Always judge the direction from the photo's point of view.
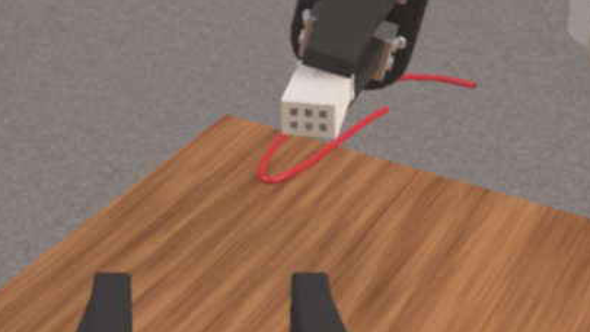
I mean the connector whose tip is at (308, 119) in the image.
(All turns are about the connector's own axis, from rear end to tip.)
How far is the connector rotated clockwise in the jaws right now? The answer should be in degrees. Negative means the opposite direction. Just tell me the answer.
-15
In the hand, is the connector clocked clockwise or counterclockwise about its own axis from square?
Counterclockwise
